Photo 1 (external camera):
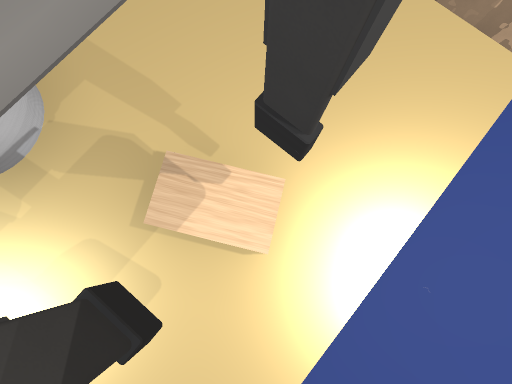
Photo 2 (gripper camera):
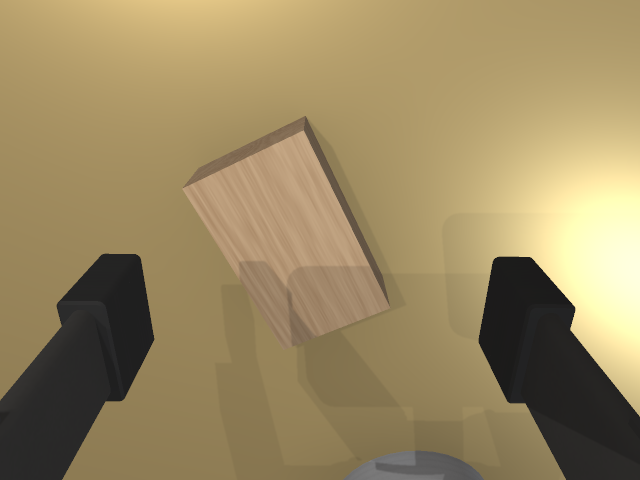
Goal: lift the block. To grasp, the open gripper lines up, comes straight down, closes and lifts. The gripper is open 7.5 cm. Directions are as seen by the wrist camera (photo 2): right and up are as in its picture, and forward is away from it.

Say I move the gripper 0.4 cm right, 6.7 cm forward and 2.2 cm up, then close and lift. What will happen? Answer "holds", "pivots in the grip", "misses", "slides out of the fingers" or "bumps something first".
bumps something first
